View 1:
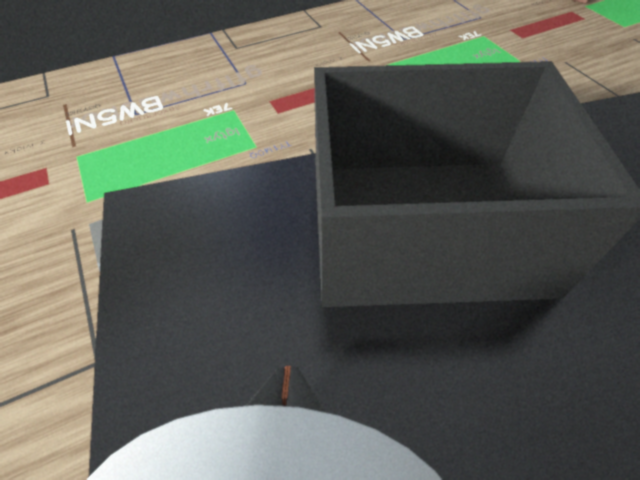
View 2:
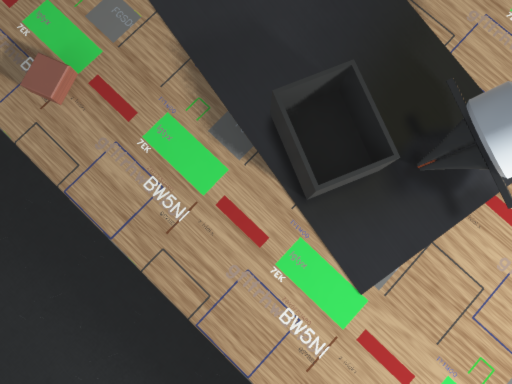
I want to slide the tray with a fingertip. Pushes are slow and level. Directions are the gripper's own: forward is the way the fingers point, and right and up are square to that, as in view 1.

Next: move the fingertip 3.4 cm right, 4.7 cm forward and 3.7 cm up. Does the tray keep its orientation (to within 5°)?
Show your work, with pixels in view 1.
The push goes from [288, 384] to [375, 236].
In view 1, it goes mostly up.
The center of mass is at [435, 191]. Projected to the push's height, it's at [429, 209].
The push's line passes left of the center of mass.
Pushing up, left of the center of mass, turns it clockwise.
Answer: No
